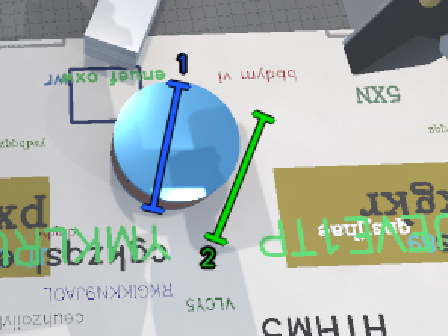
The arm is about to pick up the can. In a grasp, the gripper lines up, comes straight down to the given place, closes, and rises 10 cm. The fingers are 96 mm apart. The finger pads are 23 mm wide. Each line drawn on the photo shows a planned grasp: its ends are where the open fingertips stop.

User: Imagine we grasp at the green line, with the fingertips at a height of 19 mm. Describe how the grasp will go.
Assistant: It slips out as the fingers close.
